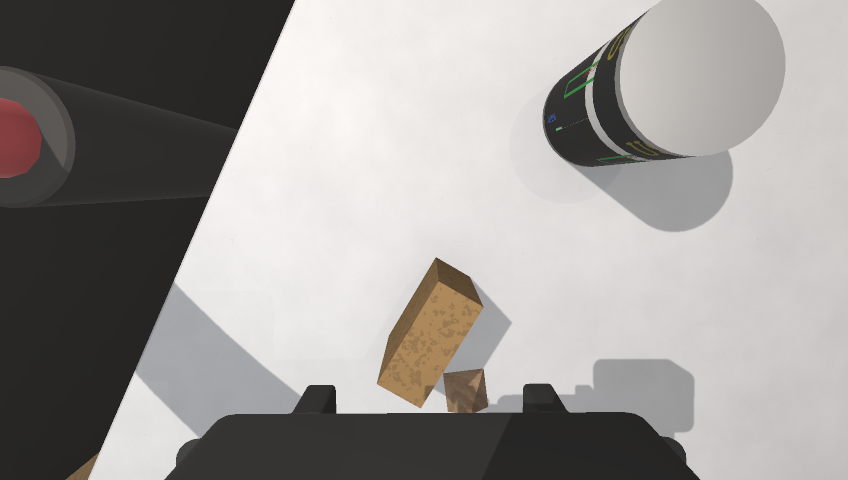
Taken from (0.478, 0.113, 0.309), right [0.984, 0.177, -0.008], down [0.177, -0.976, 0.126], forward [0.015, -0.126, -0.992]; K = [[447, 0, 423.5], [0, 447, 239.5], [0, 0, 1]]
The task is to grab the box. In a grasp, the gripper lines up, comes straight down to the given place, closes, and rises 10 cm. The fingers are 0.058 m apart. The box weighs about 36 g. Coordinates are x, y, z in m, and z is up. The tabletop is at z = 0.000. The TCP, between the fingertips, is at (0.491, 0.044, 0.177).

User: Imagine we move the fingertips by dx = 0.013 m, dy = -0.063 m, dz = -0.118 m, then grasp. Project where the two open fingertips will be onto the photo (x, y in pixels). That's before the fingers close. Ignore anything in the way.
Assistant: (382, 411) and (480, 410)

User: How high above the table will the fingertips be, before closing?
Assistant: 0.059 m

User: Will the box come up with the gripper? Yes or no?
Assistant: No
